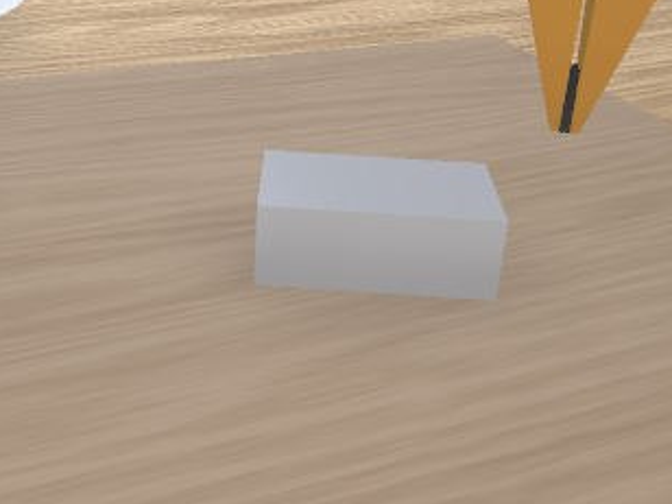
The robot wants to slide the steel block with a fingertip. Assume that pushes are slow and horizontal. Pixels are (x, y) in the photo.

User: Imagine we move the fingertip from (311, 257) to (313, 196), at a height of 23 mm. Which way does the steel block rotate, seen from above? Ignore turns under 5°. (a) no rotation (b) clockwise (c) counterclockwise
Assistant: b

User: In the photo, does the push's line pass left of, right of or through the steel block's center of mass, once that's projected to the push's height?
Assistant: Left of it

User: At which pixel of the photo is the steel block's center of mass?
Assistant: (374, 221)

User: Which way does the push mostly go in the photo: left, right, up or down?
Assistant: up
